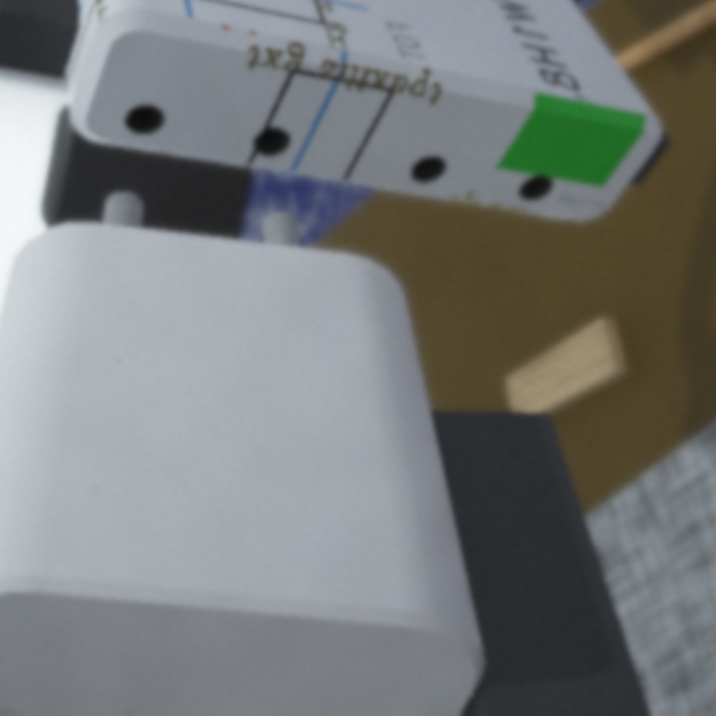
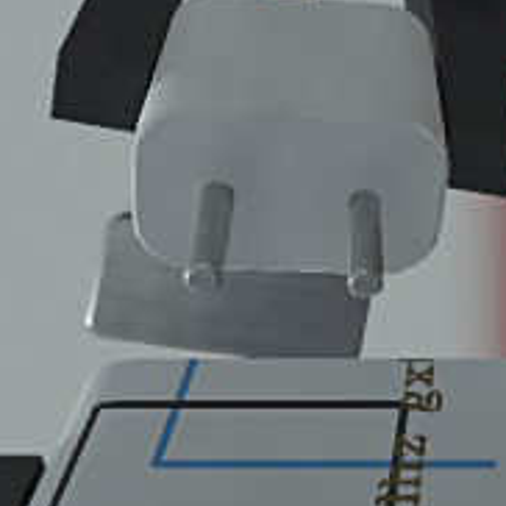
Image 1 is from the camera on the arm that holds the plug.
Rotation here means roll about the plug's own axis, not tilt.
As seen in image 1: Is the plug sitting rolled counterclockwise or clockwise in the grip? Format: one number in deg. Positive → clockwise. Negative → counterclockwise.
8.0

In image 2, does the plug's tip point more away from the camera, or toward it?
Toward

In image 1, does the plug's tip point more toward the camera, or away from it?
Away
